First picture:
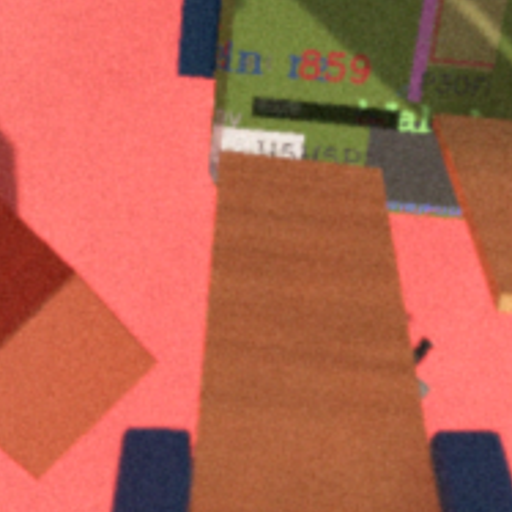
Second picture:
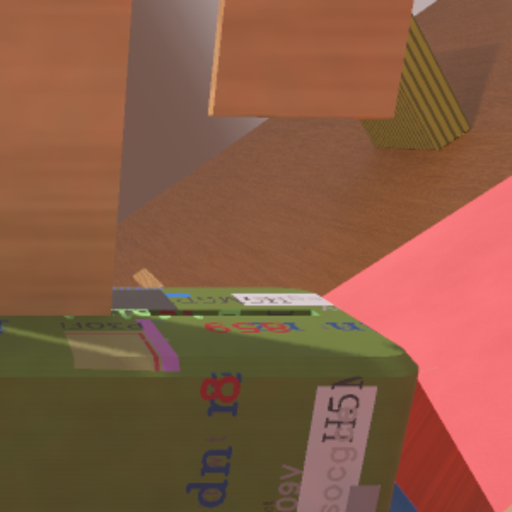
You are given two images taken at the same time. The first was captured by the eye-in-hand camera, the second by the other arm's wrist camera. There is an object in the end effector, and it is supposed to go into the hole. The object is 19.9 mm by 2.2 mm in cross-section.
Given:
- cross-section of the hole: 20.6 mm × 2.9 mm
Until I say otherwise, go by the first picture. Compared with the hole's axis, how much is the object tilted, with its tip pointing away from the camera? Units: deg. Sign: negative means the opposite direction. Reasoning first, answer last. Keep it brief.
If it were straight, the object would be seen about 22° from end-on
It's seen about 23° from end-on
Its tail end leans 23 - 22 = 1° away from the camera, so its tip points toward the camera
So: -1
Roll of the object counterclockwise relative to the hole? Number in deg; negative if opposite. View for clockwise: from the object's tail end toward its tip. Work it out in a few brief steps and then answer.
Across its tip, its midline runs from (219, 157) to (379, 176)
Matched to the hole, that would run from (218, 159) to (379, 174)
So it's rolled about 2° clockwise
So: -2
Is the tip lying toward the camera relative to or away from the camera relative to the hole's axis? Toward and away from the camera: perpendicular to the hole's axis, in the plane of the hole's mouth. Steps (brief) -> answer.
The first picture: tip at (299, 166), hole at (326, 113)
The second picture: tip at (299, 117), hole at (232, 312)
Let g be the gap along the axis, d the offset away from the first picture's camera, and s the offset to the right in the first picture
s ≈ -4.2 mm
In the first picture it looks 5.8 mm out along the axis: 0.33 g + 0.94 d + 0.03 s = 5.8
In the second picture it looks 22.1 mm out along the axis: 0.97 g + 0.21 d - 0.13 s = 22.1
Solving: g = 22.6 mm, d = -1.6 mm
So: toward
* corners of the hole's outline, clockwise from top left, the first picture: (253, 96), (401, 110), (398, 130), (251, 116)
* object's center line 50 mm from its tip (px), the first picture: (309, 388)
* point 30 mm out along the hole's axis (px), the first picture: (338, 199)
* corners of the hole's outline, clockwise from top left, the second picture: (146, 309), (311, 309), (321, 315), (151, 315)
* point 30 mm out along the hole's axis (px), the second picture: (265, 46)
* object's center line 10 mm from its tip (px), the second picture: (312, 19)
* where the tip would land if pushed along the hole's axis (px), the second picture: (271, 314)
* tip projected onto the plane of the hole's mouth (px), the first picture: (294, 105)
